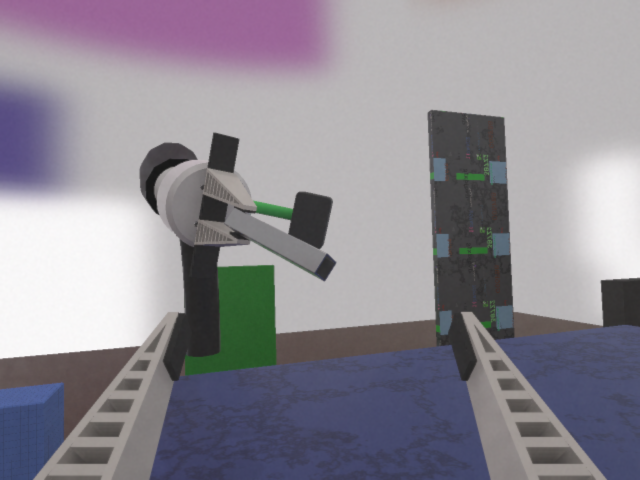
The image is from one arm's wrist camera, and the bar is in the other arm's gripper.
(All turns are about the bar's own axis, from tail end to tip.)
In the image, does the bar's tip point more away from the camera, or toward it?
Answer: Toward
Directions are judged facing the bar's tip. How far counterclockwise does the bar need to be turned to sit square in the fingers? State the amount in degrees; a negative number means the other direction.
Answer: 27
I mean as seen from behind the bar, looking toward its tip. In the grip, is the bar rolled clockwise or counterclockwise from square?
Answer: Counterclockwise
